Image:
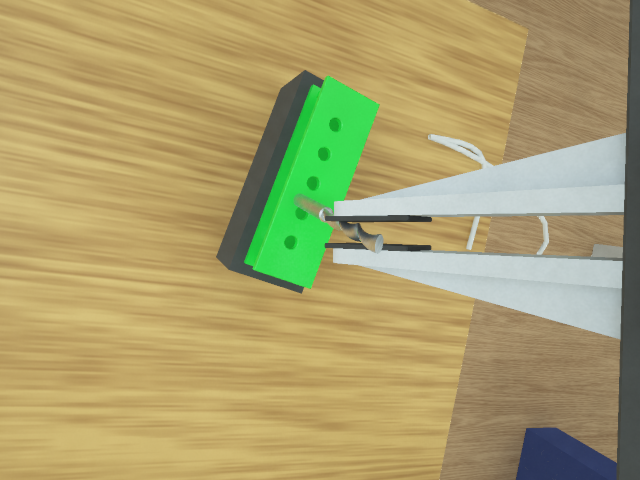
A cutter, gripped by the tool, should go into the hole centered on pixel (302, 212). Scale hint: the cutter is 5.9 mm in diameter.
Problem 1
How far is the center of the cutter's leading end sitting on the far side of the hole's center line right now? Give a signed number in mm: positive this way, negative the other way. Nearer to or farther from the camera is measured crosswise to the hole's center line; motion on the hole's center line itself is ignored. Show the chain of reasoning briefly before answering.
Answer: Leading end at (299, 199), hole at (302, 212)
Gap along the axis ≈ 2.1 mm
Pushed straight in, it lands at (297, 199)
Its miss has a component of 6.3 px toward the camera
Scale that way ≈ 2.09 px/mm
Offset = 6.3 / 2.09 = 3.0 mm
Answer: -3.0
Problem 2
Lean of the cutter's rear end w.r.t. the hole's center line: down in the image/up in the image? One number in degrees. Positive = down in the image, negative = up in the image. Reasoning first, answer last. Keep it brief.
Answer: Leading end at (299, 199)
50 mm back along its center line: (344, 225)
If it were straight, that would be at (346, 202)
The difference has a component of 22.2 px down in the image
At about 2.94 px/mm, that's 22.2 / 2.94 = 7.6 mm
Its rear end leans asin(7.6 / 50) = 9° that way, so its leading end points up in the image
Answer: 9
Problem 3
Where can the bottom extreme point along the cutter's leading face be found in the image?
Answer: (298, 204)
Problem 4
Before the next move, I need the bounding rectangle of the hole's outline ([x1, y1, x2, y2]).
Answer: [296, 206, 308, 219]
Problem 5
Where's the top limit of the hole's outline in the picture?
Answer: (303, 206)
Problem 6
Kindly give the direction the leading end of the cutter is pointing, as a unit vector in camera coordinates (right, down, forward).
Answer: [-0.35, -0.26, 0.90]
